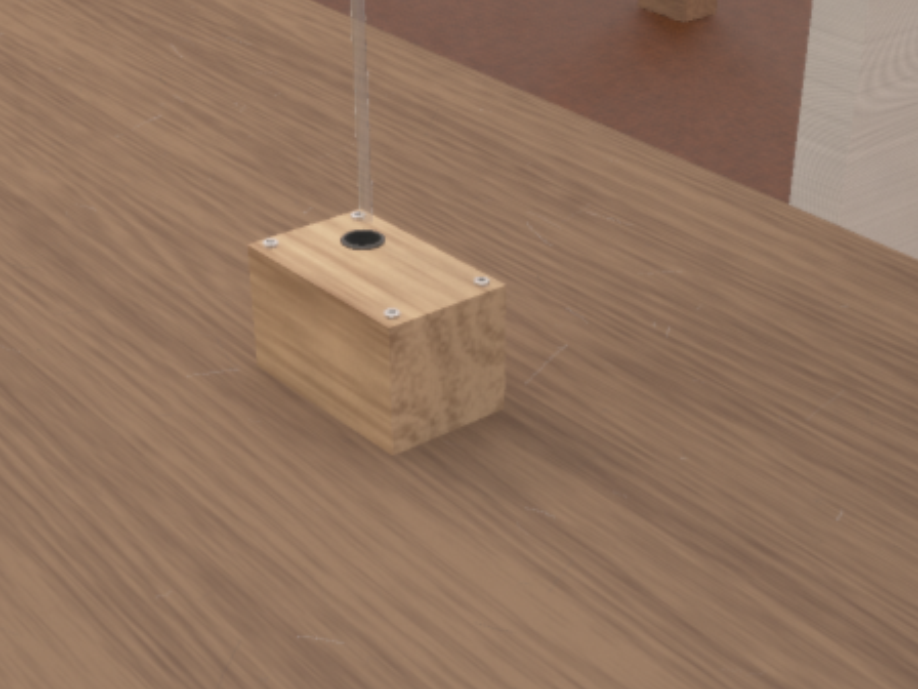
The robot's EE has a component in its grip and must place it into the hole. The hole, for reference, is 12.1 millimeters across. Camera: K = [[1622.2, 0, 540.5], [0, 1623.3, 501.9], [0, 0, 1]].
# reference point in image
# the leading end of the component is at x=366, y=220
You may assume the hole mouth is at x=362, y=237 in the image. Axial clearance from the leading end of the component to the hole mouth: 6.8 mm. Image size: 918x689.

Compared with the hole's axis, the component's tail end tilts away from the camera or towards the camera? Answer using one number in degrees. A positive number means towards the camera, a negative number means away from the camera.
0

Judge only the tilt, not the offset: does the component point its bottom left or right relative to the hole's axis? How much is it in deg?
0 deg

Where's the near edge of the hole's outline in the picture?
x=363, y=245

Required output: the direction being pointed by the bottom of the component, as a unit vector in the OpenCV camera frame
[-0.02, 0.83, 0.55]

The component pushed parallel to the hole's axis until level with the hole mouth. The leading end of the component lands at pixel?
x=366, y=239
